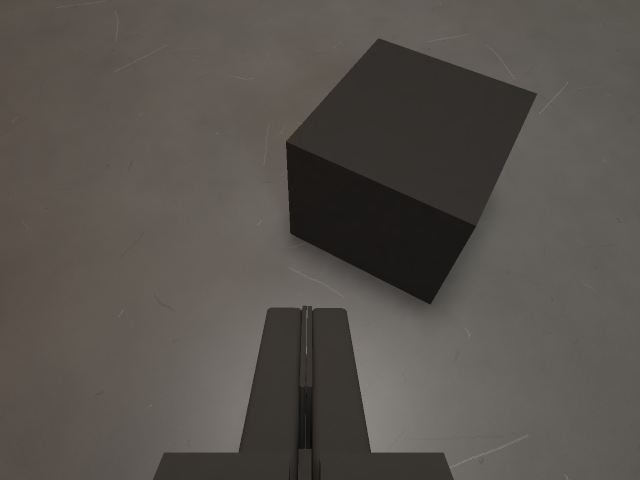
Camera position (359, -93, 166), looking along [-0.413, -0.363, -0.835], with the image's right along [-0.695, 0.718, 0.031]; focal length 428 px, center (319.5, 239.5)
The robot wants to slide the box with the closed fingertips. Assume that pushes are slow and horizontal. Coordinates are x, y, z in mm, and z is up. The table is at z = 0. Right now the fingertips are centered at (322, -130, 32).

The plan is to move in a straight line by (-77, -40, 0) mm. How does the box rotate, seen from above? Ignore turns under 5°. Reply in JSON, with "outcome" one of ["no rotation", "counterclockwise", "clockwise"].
{"outcome": "clockwise"}

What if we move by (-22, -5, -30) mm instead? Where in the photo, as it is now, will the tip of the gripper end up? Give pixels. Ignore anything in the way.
(335, 312)

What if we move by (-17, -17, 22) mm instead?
(309, 233)

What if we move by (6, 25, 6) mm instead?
(353, 393)

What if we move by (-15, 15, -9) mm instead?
(365, 340)
